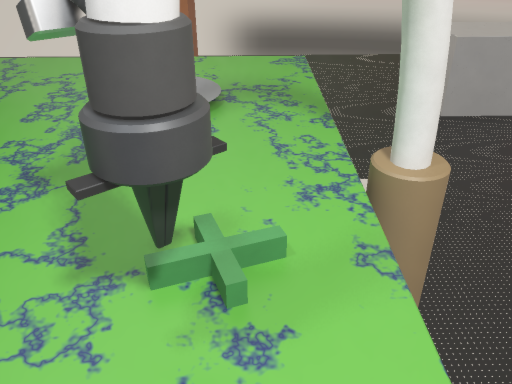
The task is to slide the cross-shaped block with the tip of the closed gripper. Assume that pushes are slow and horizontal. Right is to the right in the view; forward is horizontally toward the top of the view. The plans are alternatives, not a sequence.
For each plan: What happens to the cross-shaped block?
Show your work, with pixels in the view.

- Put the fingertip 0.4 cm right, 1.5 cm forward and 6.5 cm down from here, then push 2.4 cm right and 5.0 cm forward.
Center of mass: [218, 256]
Path: [181, 301] to [217, 260]
Looking along the push, its line passes 0.1 cm left of the center of mass.
That leaves almost no lever to turn it.
Answer: It slides along with almost no turn.

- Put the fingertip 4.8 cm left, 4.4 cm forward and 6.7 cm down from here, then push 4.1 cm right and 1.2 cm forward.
Center of mass: [218, 256]
Path: [122, 278] to [174, 269]
Looking along the push, its line passes 0.1 cm left of the center of mass.
That leaves almost no lever to turn it.
Answer: It slides along with almost no turn.

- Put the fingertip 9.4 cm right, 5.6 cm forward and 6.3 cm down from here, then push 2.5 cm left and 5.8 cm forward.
Center of mass: [218, 256]
Path: [294, 265] to [263, 226]
Looking along the push, its line passes 5.6 cm right of the center of mass.
Pushing on the right turns it counterclockwise.
Answer: It slides, and turns counterclockwise by about 35° (seen from above).

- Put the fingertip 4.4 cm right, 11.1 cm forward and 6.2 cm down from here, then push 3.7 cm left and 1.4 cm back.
Center of mass: [218, 256]
Path: [237, 226] to [196, 235]
Looking along the push, its line passes 3.8 cm right of the center of mass.
Pushing on the right turns it counterclockwise.
Answer: It slides, and turns counterclockwise by about 25° (seen from above).

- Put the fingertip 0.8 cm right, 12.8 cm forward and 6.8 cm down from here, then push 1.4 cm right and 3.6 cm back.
Center of mass: [218, 256]
Path: [201, 222] to [212, 244]
Looking along the push, its line passes 0.3 cm left of the center of mass.
That leaves almost no lever to turn it.
Answer: It slides along with almost no turn.

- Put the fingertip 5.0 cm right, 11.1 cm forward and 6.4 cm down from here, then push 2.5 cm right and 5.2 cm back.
Center of mass: [218, 256]
Path: [244, 228] to [272, 263]
Looking along the push, its line passes 3.9 cm left of the center of mass.
Pushing on the left turns it clockwise.
Answer: It slides, and turns clockwise by about 30° (seen from above).

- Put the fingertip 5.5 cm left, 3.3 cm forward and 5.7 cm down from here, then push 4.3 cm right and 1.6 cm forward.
Center of mass: [218, 256]
Path: [108, 277] to [166, 264]
The line of the push goes through the center of mass.
That leaves almost no lever to turn it.
Answer: It slides along with almost no turn.

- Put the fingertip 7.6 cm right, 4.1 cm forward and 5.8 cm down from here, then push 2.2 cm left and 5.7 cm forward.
Center of mass: [218, 256]
Path: [273, 272] to [247, 231]
Looking along the push, its line passes 3.5 cm right of the center of mass.
Pushing on the right turns it counterclockwise.
Answer: It slides, and turns counterclockwise by about 30° (seen from above).
